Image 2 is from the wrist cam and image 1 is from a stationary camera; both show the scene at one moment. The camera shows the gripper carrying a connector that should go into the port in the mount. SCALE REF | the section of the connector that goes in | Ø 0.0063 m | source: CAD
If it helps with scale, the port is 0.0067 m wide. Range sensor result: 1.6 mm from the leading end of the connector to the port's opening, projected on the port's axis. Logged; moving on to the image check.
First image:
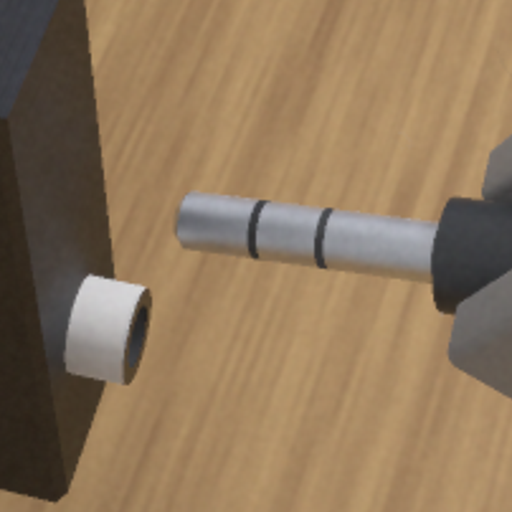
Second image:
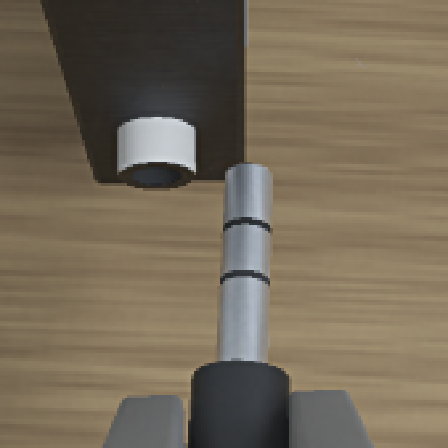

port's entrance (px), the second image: (156, 175)
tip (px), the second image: (249, 171)
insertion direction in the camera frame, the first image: [-0.96, -0.17, 0.21]
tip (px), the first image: (181, 219)
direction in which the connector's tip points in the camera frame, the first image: [-0.92, -0.07, 0.39]
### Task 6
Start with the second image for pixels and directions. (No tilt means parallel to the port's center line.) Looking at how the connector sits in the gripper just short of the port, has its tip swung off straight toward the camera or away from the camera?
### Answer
Its tip has swung 12° away from the camera.
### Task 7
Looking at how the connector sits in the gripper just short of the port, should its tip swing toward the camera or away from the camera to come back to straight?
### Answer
Its tip should swing 12° toward the camera.
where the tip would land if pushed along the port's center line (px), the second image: (249, 160)
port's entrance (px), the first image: (137, 336)
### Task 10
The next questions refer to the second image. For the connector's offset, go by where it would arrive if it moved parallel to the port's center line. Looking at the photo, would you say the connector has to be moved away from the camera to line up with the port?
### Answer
Yes
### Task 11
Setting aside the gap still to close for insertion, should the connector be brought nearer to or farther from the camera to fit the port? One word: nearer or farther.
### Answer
farther
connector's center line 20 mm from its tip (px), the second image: (244, 306)
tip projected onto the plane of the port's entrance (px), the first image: (167, 216)
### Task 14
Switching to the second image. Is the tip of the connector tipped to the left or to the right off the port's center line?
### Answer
right
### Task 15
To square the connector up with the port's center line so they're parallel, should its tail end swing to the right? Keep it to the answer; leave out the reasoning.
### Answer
yes
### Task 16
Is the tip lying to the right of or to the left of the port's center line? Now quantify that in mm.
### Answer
12 mm right
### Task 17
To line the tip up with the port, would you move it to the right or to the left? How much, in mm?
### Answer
12 mm left
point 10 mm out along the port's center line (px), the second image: (157, 246)
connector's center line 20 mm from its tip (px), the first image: (356, 242)
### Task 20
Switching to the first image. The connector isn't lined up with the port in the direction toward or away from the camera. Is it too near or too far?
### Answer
Too far
